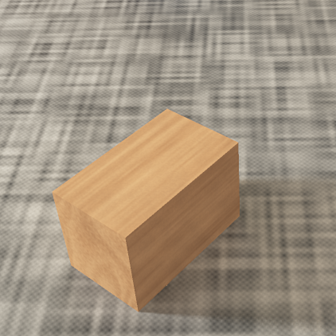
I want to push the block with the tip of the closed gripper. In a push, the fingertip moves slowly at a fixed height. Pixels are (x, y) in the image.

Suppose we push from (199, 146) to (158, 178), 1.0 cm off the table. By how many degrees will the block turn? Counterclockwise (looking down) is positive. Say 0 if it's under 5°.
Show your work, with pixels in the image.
In the image, it goes mostly left.
The center of mass is at (153, 204). Projected to the push's height, it's at (156, 223).
The push's line passes above the center of mass.
Pushing left, above the center of mass, turns it counterclockwise.
Answer: 14
